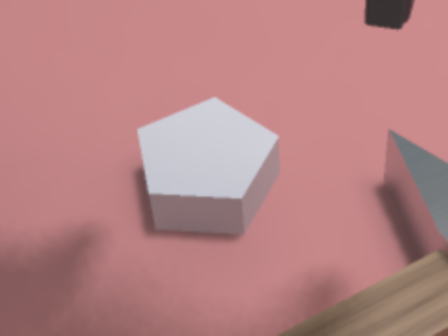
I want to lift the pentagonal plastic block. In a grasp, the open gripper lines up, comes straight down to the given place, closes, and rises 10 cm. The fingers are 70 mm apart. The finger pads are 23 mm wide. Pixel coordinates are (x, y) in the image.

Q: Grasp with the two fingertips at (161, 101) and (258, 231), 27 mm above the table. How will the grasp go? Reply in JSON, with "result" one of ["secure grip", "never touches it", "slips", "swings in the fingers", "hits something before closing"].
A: {"result": "never touches it"}
